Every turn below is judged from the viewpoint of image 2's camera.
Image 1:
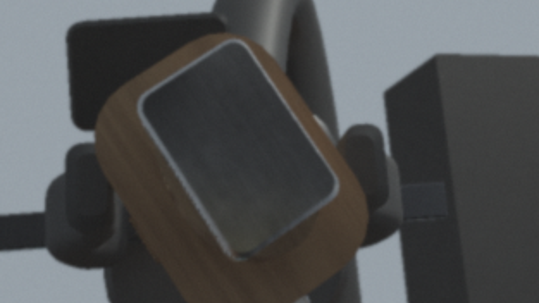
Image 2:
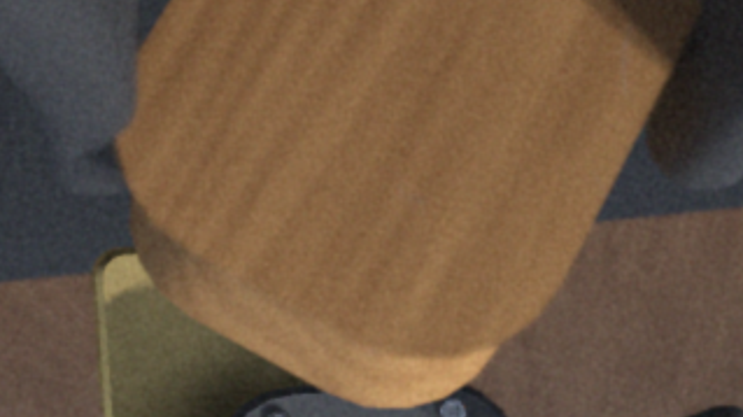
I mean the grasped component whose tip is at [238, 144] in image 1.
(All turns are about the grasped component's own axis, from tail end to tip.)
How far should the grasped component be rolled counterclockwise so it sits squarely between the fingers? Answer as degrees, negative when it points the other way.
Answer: 30
